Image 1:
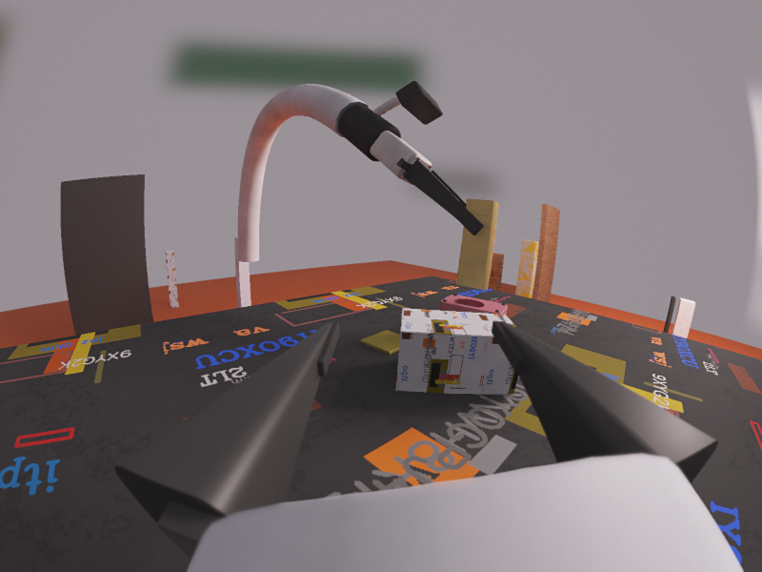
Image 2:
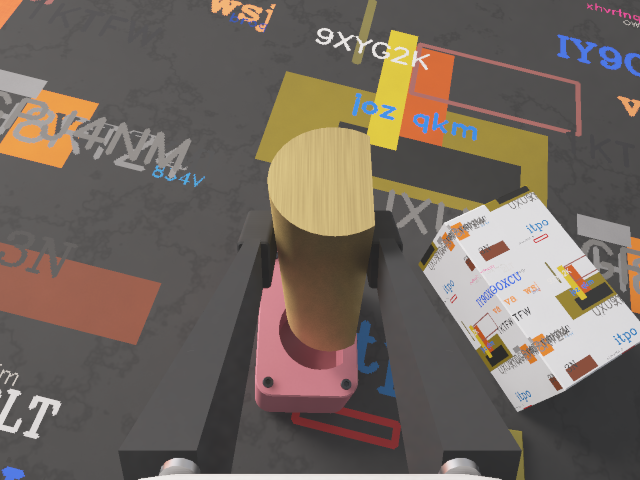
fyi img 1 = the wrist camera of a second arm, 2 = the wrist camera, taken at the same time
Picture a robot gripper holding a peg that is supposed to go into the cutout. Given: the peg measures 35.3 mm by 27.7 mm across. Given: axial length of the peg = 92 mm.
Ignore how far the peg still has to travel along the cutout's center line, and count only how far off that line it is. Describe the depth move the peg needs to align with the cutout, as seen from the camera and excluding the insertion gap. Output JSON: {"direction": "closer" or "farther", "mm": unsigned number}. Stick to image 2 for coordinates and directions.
{"direction": "closer", "mm": 2.4}
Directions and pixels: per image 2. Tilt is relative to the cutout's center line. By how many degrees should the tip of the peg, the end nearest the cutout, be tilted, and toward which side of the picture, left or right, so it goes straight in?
6° to the left
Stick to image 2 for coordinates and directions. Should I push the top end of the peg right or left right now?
Right
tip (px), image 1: (471, 286)
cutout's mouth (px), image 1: (468, 303)
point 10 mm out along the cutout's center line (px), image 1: (469, 294)
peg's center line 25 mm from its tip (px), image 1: (475, 263)
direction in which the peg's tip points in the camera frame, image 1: [-0.12, 0.98, 0.15]
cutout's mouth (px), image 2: (319, 329)
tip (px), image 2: (329, 310)
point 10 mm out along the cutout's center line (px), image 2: (321, 321)
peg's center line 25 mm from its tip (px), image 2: (330, 284)
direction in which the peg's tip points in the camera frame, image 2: [0.00, 0.49, 0.87]
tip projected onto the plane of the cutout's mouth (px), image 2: (323, 325)
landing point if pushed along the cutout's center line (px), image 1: (469, 303)
